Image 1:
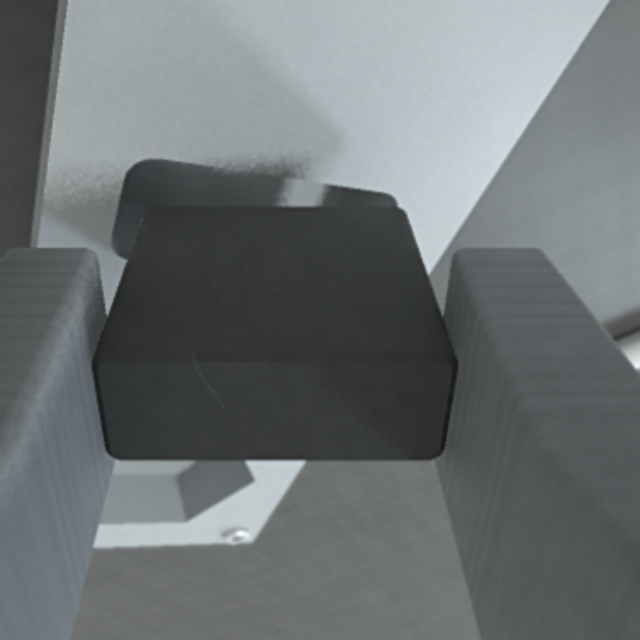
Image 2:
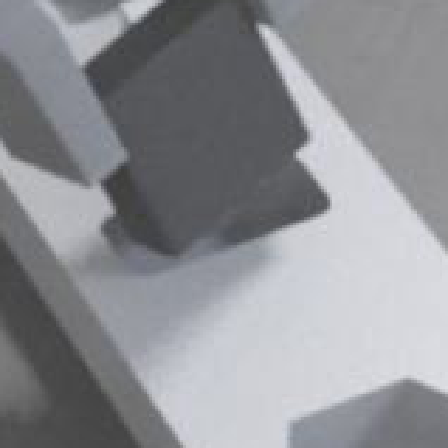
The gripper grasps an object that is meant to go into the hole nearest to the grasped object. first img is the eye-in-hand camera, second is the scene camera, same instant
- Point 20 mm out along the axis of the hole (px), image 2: [208, 120]
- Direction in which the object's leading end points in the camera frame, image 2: [0.38, 0.74, 0.56]
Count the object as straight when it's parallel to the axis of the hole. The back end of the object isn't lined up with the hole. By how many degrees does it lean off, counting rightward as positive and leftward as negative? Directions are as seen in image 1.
-7°
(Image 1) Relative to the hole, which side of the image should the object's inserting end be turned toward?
Left
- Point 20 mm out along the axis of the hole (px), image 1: [286, 346]
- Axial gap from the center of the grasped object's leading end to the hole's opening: 4.5 mm
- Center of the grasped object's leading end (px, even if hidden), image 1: [275, 251]
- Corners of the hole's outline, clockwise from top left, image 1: [129, 153], [407, 195], [357, 283], [106, 258]
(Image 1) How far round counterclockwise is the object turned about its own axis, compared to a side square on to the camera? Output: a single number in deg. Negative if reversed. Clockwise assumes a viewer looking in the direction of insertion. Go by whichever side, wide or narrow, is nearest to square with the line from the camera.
0
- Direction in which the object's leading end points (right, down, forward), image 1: [0.00, -0.55, 0.83]
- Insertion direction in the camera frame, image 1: [-0.18, -0.76, 0.62]
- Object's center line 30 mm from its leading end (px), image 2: [149, 46]
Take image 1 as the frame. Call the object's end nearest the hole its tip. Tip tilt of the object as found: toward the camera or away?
As found, the tip is tilted 19° away from the camera.
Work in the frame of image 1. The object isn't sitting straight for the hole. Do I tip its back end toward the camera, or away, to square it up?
Away
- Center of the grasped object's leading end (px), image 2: [222, 190]
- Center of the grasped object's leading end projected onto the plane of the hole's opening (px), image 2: [224, 211]
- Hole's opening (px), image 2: [216, 215]
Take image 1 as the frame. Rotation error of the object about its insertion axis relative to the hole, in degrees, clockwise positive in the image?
-17
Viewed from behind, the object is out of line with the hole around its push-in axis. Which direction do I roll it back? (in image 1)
Clockwise
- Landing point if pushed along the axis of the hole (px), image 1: [268, 227]
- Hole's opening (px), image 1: [257, 227]
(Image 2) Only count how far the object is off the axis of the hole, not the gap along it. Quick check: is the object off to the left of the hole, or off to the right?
It's off to the right.
